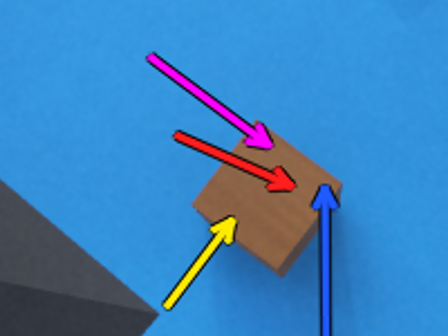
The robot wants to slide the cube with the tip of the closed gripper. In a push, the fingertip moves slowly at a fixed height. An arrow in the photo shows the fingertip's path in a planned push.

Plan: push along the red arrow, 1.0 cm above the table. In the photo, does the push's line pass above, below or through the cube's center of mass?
Above it

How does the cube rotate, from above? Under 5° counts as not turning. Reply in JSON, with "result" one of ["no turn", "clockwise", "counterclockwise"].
{"result": "clockwise"}
